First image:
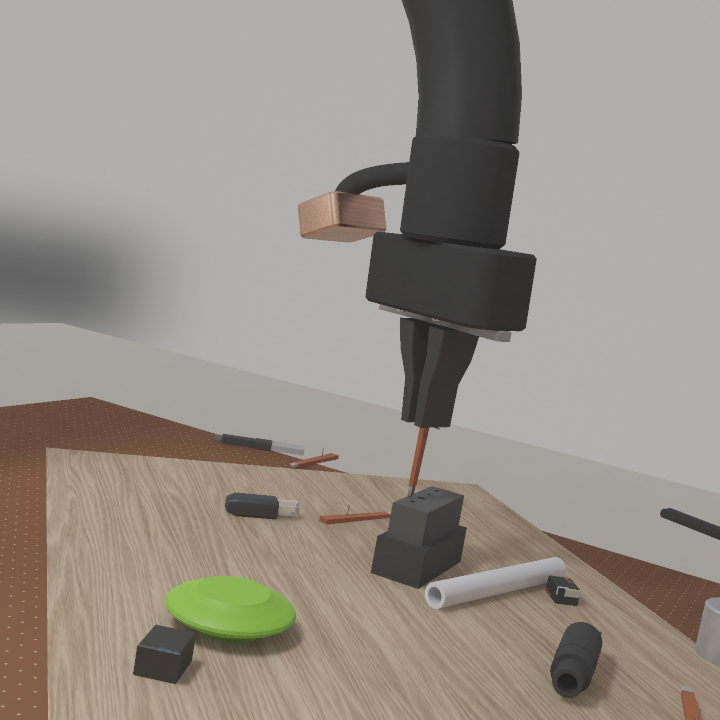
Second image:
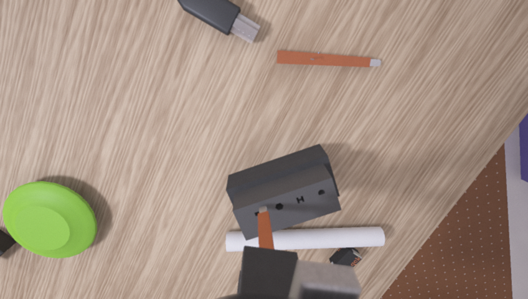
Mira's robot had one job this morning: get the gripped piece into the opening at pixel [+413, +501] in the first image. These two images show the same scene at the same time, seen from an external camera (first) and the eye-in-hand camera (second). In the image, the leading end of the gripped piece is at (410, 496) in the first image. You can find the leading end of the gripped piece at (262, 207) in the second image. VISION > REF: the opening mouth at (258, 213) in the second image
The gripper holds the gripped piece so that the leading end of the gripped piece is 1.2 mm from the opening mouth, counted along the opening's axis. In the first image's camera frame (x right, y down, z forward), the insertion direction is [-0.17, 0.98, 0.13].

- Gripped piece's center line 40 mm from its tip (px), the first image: (423, 435)
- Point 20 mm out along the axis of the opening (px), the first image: (418, 470)
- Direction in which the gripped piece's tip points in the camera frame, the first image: [-0.19, 0.97, 0.15]
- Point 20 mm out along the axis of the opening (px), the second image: (259, 233)
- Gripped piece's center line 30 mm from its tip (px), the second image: (265, 240)
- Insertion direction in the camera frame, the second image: [-0.04, -0.33, 0.94]
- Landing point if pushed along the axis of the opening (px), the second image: (262, 205)
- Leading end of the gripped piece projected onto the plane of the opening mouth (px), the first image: (409, 498)

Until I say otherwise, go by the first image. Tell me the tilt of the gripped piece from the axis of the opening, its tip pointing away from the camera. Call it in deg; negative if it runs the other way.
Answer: 1

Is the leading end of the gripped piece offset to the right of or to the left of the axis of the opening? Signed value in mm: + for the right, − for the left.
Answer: -2

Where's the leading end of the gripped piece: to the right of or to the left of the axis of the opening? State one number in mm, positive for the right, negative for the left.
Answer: -2

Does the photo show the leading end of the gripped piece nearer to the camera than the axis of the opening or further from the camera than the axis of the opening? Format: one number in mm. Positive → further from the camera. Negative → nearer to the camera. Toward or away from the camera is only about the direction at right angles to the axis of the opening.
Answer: 5

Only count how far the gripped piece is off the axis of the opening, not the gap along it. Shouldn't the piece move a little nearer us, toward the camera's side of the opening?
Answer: Yes

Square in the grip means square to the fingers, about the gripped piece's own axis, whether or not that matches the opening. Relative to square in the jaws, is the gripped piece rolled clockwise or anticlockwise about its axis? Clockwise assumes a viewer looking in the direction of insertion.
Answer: Anticlockwise

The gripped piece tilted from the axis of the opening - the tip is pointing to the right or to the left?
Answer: Left

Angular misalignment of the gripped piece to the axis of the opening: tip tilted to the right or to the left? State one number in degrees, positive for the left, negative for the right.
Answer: 2

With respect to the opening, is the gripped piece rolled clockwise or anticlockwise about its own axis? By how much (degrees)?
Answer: Unclear from this view: probably between 30° clockwise and 5° anticlockwise. I'd look again from closer, or from another side.

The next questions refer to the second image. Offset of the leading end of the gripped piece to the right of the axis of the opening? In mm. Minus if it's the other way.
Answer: 3

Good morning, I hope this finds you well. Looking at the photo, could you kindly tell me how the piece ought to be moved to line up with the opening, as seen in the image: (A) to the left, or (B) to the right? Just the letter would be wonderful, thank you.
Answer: A
